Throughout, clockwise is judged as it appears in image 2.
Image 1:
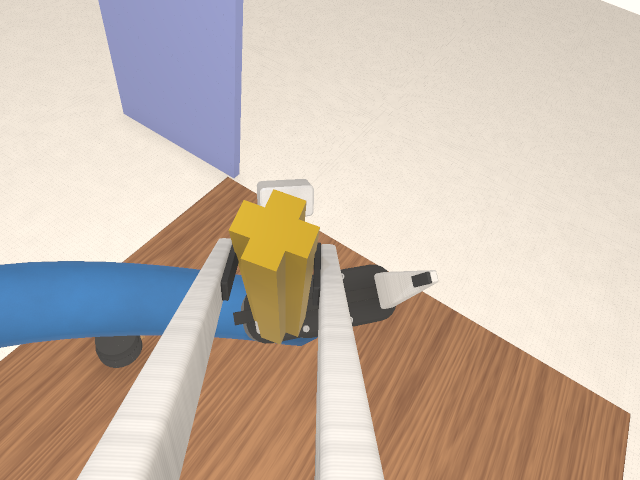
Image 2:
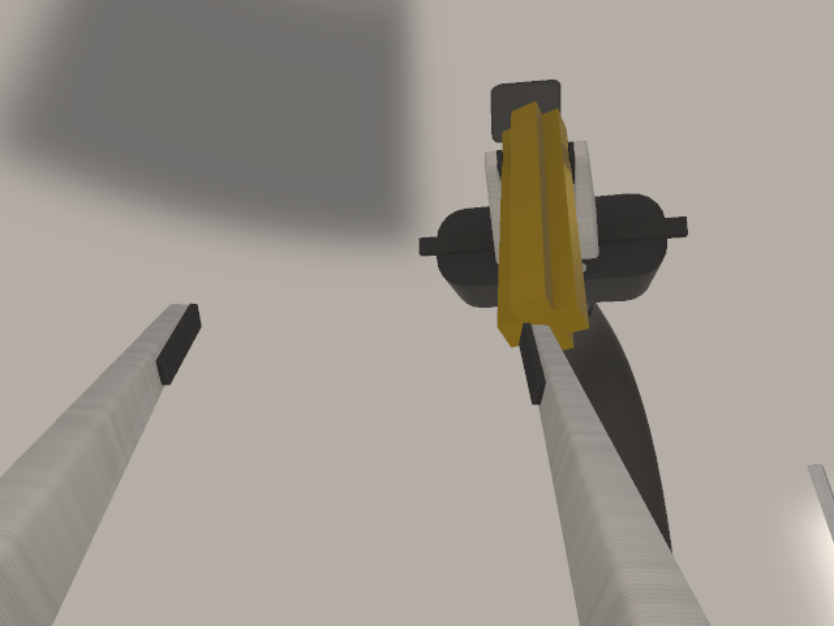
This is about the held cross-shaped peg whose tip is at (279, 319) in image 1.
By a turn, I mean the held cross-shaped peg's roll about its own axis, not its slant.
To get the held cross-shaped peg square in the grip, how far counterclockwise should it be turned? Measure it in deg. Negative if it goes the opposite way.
-17.4
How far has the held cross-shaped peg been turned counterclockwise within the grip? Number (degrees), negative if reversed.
17.4
